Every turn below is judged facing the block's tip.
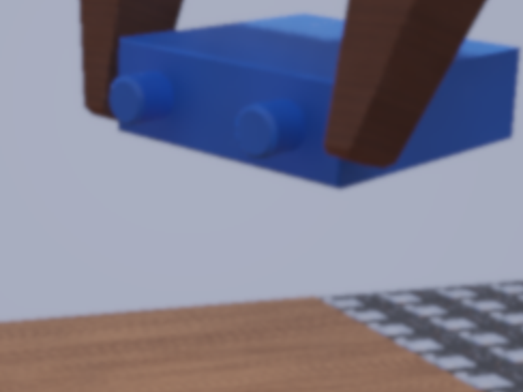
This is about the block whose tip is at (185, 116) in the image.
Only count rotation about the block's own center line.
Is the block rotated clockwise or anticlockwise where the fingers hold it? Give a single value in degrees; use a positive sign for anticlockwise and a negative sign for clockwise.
-4
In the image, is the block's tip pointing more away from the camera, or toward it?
Toward
